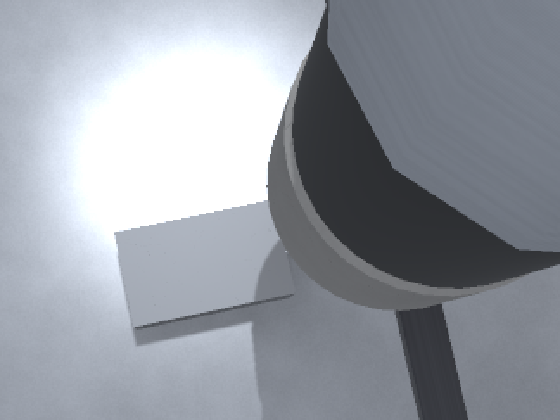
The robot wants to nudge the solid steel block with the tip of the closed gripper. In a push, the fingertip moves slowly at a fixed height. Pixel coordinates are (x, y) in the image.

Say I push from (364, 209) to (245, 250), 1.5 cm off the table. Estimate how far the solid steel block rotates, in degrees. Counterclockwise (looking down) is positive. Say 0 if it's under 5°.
0

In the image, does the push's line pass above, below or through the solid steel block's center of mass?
Through it

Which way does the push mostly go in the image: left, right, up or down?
left
